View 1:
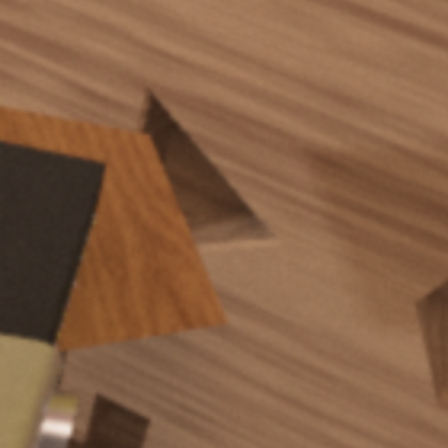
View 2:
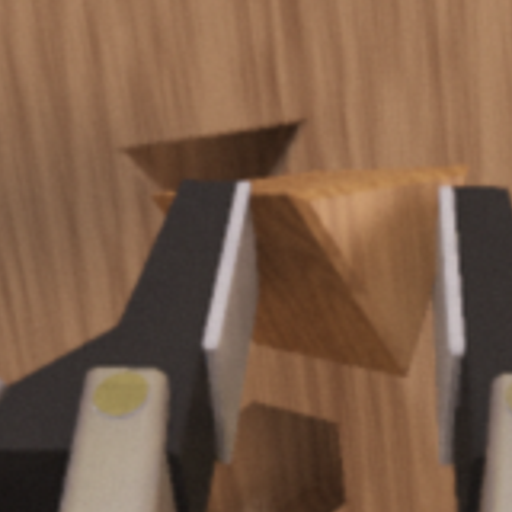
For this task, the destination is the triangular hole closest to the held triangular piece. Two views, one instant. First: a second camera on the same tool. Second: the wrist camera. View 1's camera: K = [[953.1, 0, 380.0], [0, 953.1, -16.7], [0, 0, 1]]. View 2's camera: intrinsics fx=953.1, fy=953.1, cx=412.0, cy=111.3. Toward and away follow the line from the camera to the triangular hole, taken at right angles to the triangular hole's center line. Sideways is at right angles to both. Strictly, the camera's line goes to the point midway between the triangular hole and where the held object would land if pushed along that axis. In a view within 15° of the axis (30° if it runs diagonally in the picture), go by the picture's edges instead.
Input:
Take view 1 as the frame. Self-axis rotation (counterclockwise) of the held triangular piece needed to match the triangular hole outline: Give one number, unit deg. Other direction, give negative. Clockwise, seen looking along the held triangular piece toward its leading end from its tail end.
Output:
+6

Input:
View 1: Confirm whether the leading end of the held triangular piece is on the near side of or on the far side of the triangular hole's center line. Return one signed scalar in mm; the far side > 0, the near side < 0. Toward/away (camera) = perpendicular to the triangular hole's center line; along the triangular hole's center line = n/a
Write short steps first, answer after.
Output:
View 1: leading end at (143, 255), triangular hole at (176, 197)
View 2: leading end at (239, 236), triangular hole at (222, 185)
Let g be the gap along the axis, d the offset away from view 1's camera, and s the offset downward in view 1
s ≈ 2.8 mm
In view 1 it looks 7.8 mm out along the axis: 0.61 g + 0.79 d - 0.01 s = 7.8
In view 2 it looks 7.6 mm out along the axis: 0.29 g - 0.66 d + 0.69 s = 7.6
Solving: g = 15.3 mm, d = -1.9 mm
=> -1.9

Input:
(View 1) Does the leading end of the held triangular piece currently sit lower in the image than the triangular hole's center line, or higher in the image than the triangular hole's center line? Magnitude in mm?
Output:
2.8 mm lower

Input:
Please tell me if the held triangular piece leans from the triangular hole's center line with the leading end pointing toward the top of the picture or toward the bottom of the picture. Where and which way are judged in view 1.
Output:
Down
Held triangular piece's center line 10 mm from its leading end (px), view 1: (98, 256)
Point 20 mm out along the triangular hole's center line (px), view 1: (99, 264)
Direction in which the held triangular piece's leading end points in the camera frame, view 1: [0.31, 0.25, 0.92]
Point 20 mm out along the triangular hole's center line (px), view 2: (239, 224)
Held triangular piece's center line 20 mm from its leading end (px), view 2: (319, 240)
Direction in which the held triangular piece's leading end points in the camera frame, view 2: [-0.64, 0.07, 0.76]
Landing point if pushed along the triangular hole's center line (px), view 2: (226, 205)
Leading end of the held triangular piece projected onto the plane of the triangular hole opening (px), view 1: (197, 204)
